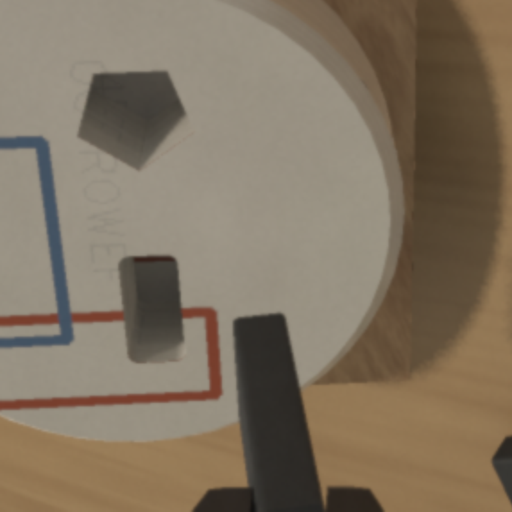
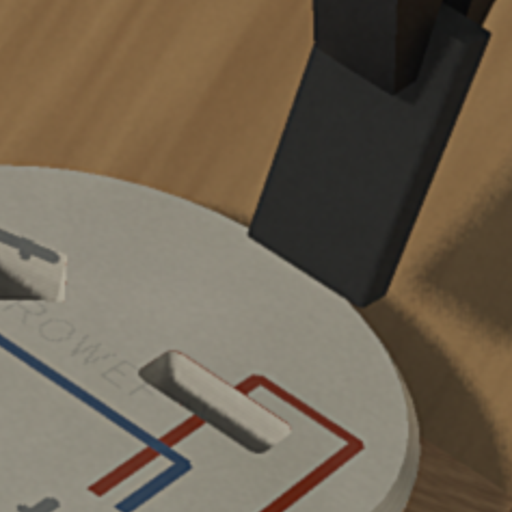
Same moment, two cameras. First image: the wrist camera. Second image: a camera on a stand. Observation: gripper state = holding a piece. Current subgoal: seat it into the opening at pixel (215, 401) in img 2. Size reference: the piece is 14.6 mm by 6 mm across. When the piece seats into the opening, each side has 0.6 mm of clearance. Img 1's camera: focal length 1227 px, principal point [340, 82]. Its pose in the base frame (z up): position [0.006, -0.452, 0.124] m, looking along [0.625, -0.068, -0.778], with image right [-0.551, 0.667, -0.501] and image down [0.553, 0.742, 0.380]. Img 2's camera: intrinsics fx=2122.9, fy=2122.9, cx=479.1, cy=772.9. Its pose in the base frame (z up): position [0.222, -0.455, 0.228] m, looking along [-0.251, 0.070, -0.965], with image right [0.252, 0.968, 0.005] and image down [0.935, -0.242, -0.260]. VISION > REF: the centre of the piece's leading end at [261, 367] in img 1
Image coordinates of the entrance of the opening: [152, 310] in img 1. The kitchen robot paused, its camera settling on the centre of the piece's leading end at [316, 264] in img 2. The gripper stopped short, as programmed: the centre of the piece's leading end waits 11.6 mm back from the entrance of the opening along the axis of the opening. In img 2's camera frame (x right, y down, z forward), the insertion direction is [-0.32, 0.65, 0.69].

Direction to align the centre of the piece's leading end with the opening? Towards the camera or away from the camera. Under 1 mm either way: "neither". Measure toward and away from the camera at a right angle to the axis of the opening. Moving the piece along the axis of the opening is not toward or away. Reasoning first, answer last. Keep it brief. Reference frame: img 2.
Img 2: leading end at [316, 264], opening at [215, 401]
Img 1: leading end at [261, 367], opening at [152, 310]
Let g be the gap along the axis, d the offset away from img 2's camera, and s the offset to the right in img 2
s ≈ 5.6 mm
In img 2 it looks 16.4 mm out along the axis: 0.8 g + 0.6 d - 0.01 s = 16.4
In img 1 it looks 5.1 mm out along the axis: 0.59 g - 0.46 d + 0.67 s = 5.1
Solving: g = 11.6 mm, d = 12.0 mm
So: towards
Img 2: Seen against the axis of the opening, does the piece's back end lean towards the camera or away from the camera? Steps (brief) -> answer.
If it were straight, the piece would be seen about 58° from end-on
It's seen about 63° from end-on
Its back end leans 63 - 58 = 5° away from the camera, so its leading end points towards the camera
So: away
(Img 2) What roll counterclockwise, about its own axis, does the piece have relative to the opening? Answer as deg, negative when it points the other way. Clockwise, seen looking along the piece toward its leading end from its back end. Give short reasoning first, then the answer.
Across its leading end, its midline runs from [259, 227] to [375, 301]
Matched to the opening, that would run from [259, 226] to [375, 301]
So it's rolled about 0°
So: 0
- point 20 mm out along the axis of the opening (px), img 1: [137, 422]
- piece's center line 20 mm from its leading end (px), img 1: [283, 495]
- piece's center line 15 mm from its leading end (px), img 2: [366, 133]
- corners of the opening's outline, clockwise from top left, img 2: [132, 373], [173, 347], [296, 428], [258, 457]
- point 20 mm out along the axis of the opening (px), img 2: [265, 238]
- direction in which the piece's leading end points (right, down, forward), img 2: [-0.37, 0.70, 0.61]
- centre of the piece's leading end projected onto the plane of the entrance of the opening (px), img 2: [287, 353]
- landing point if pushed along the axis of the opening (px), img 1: [261, 306]
